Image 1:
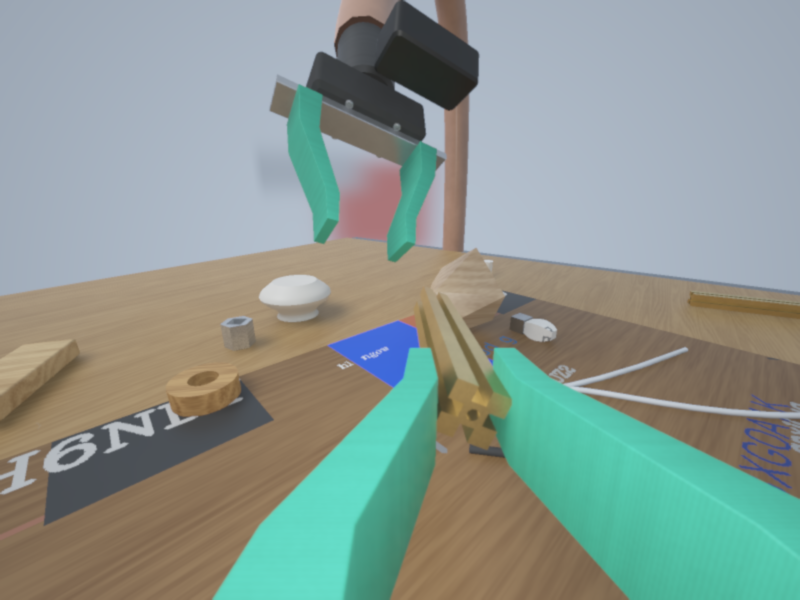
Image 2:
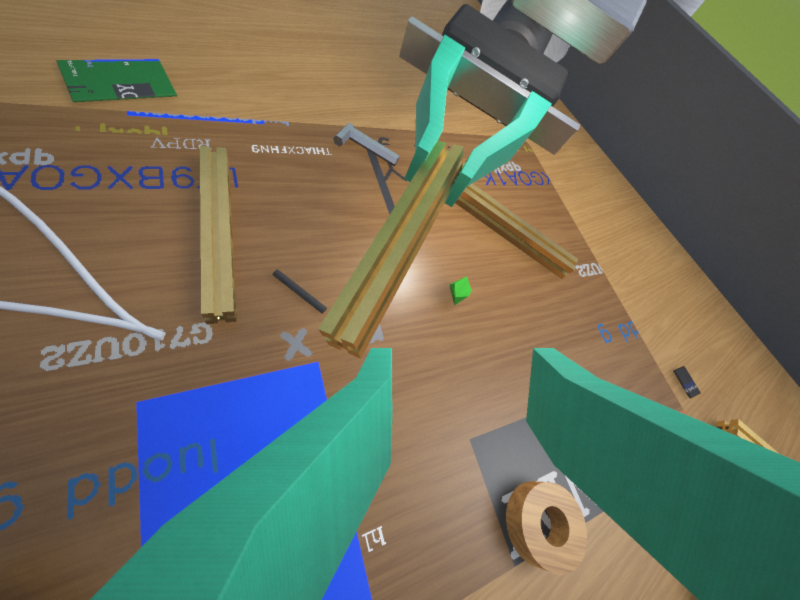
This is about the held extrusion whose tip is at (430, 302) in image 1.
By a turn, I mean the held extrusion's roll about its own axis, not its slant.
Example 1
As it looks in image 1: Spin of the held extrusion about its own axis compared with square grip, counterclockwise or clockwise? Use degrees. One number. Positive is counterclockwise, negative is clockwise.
-23
